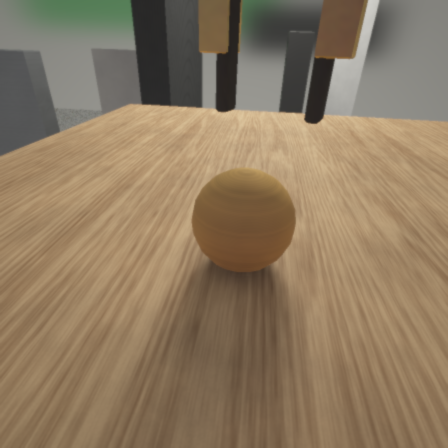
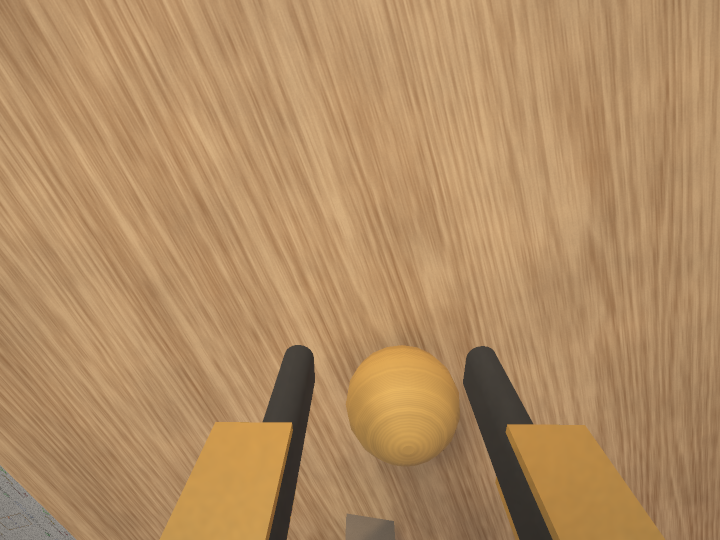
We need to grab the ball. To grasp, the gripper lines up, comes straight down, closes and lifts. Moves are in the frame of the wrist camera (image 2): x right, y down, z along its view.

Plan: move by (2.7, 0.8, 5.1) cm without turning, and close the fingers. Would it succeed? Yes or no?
No

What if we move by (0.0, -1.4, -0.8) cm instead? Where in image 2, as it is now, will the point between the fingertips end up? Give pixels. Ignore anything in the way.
(390, 333)

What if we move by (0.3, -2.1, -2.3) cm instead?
(404, 317)
